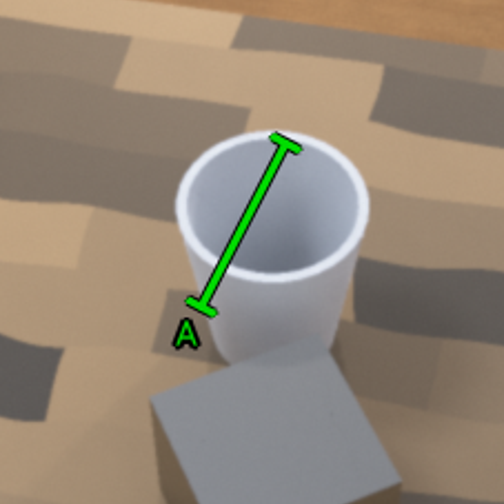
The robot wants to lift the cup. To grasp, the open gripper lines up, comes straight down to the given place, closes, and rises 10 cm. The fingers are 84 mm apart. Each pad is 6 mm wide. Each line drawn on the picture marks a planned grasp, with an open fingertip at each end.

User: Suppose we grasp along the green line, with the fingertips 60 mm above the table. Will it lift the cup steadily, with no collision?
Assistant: Yes.
